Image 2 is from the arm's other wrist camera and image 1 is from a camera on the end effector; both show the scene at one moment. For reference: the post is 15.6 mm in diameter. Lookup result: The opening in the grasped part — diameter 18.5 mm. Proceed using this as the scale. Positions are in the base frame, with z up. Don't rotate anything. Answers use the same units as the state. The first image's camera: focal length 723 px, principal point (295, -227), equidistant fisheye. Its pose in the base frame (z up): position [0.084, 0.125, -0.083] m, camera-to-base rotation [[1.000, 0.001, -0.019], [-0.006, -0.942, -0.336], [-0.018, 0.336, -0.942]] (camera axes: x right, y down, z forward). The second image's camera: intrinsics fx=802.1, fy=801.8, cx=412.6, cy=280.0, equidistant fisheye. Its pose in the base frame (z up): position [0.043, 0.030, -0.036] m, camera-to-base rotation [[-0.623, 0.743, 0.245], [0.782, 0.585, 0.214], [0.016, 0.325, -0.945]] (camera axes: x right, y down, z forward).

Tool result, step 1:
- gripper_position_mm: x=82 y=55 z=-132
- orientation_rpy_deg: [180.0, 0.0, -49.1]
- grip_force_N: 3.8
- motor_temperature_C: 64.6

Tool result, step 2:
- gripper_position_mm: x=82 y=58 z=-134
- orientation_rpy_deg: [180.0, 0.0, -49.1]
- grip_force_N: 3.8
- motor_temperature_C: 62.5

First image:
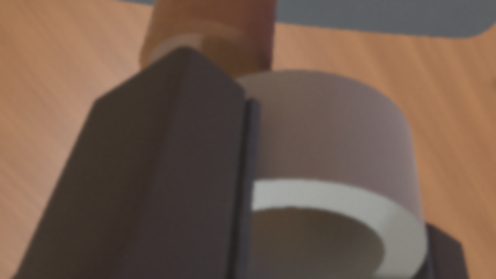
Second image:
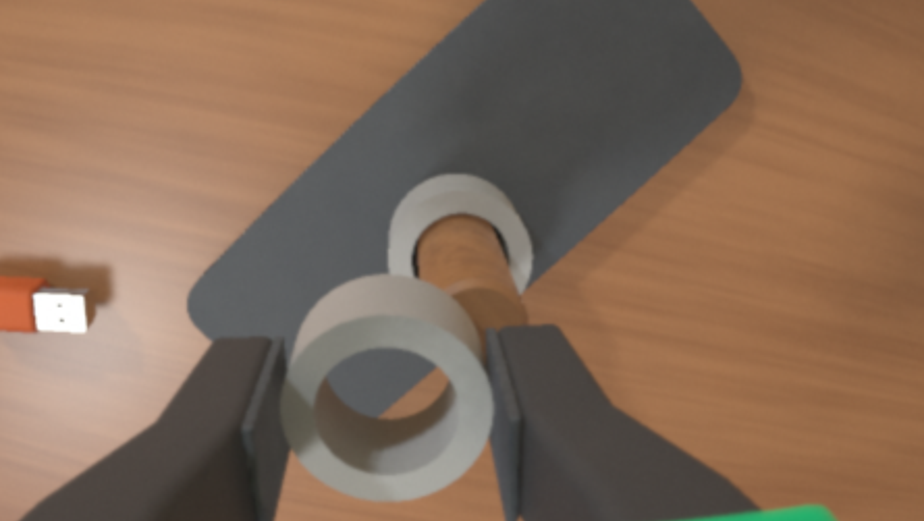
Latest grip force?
3.8 N
